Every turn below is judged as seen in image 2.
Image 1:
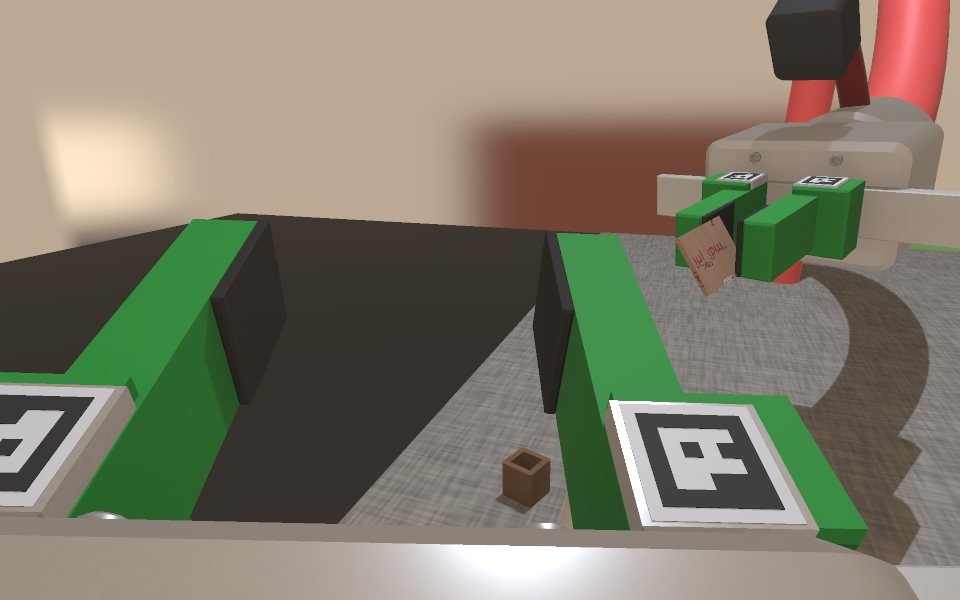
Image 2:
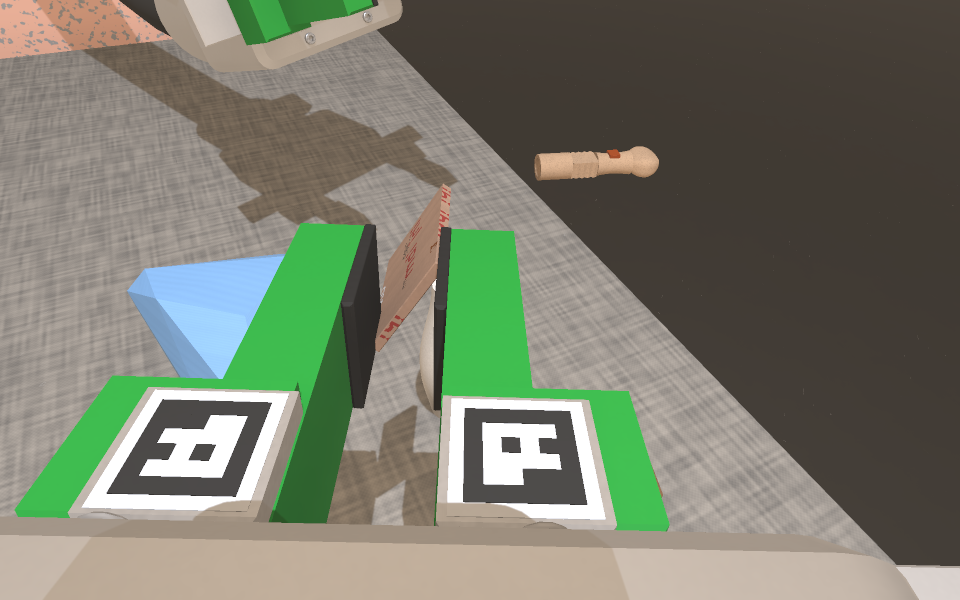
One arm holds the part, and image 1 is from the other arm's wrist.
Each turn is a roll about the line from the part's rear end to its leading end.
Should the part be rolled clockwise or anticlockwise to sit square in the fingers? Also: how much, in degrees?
32° anticlockwise
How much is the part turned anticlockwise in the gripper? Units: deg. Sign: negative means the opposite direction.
-32
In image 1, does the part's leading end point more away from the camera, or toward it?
toward
